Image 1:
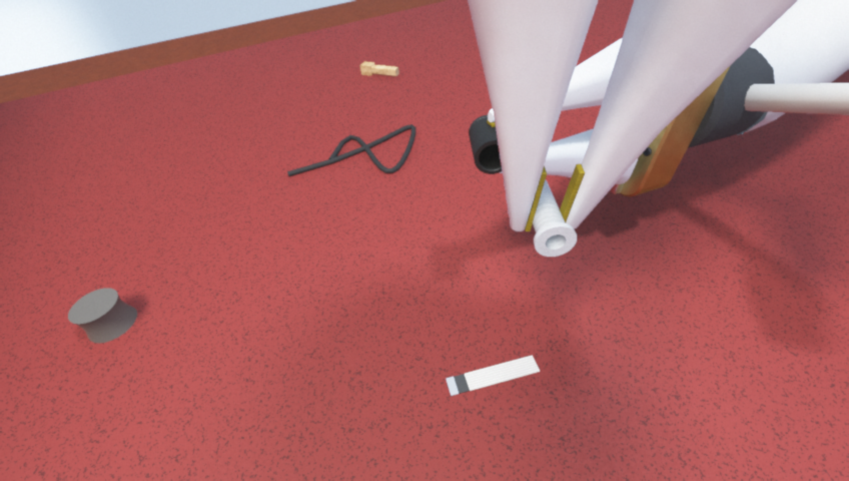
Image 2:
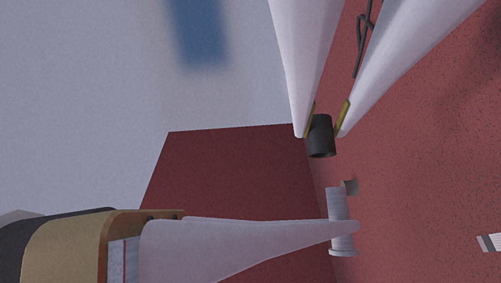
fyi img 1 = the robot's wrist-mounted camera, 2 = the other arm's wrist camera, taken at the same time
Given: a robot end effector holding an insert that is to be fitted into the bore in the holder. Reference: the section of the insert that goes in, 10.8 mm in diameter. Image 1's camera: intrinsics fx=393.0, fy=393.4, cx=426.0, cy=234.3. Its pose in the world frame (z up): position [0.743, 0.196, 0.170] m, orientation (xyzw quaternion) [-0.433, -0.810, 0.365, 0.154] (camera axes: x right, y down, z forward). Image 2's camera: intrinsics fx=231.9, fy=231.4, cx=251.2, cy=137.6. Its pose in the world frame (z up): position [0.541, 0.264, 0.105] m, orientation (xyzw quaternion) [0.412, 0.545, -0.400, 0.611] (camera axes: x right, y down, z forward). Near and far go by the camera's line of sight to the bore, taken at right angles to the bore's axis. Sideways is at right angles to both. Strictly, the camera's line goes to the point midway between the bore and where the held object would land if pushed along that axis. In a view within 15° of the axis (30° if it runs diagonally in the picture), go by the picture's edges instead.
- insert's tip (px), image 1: (534, 187)
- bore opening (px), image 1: (493, 157)
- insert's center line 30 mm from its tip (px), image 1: (553, 236)
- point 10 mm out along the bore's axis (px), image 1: (497, 170)
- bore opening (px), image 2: (322, 155)
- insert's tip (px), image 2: (335, 187)
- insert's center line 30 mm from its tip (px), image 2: (343, 247)
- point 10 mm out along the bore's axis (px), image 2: (324, 171)
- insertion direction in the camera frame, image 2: [-0.03, -0.96, 0.29]
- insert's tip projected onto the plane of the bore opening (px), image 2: (330, 150)
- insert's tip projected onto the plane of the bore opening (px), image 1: (523, 159)
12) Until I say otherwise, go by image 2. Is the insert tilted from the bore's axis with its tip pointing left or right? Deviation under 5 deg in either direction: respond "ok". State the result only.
ok
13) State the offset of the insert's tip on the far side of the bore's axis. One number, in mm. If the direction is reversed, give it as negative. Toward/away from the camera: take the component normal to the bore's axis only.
-12.8
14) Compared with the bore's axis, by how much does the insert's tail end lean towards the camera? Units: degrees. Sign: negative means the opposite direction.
0
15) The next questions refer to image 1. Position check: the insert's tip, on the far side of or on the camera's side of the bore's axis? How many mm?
far side, 6.5 mm
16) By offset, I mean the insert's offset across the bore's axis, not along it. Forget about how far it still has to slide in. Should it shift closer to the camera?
Yes
